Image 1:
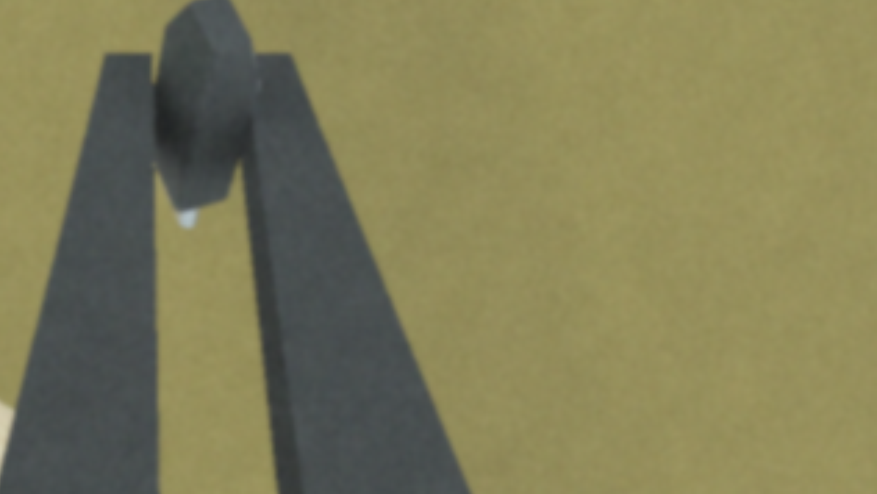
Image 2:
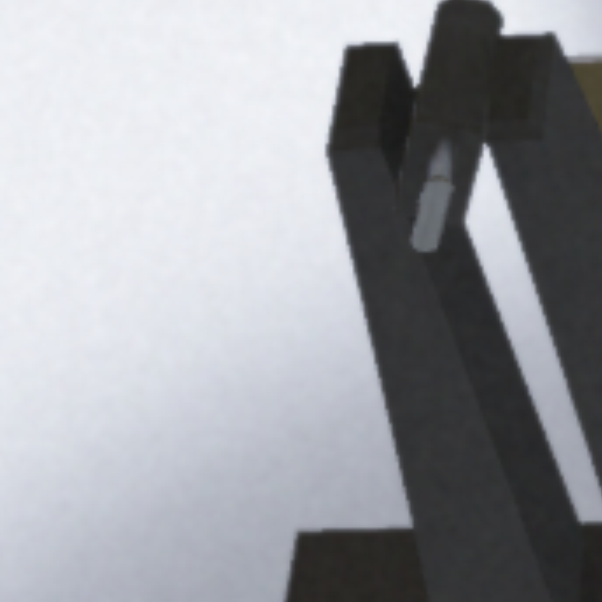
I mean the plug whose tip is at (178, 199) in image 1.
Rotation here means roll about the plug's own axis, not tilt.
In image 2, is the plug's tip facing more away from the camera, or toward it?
Toward
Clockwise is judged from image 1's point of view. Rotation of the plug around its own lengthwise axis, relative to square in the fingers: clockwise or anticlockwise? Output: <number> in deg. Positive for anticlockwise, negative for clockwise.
21
